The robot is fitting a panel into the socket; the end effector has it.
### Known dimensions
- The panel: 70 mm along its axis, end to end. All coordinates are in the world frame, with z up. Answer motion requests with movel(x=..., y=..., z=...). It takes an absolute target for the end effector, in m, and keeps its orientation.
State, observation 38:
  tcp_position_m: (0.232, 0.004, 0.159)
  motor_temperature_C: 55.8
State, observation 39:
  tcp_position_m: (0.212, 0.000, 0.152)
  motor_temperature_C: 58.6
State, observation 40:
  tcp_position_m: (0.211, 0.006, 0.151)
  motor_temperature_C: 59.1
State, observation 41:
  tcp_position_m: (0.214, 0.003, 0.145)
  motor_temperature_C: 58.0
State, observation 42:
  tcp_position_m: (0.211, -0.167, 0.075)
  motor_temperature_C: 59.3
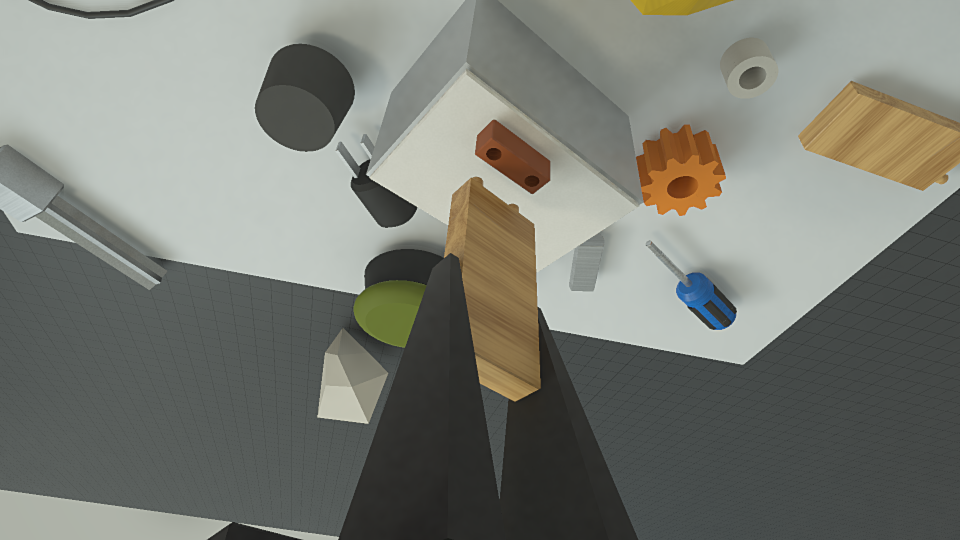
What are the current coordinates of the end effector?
(0.211, -0.167, 0.075)
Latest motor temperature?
59.3 C
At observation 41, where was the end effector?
(0.214, 0.003, 0.145)
